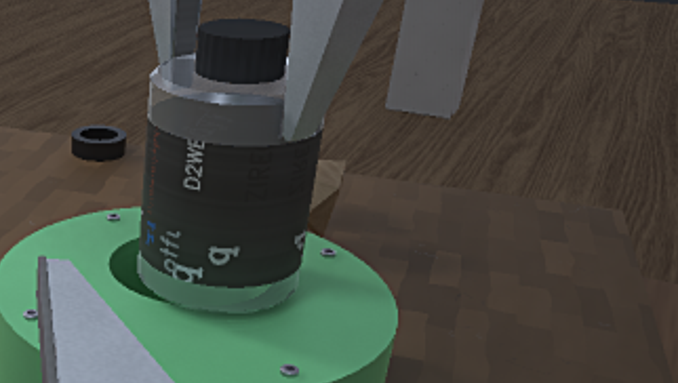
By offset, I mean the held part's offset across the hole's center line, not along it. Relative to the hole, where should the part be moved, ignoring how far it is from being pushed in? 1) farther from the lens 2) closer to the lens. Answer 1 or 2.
1

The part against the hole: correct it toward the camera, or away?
away

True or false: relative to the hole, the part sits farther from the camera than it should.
False

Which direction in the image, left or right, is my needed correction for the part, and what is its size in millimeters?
Left, 8.2 mm

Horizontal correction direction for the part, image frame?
left

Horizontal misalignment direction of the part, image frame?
right
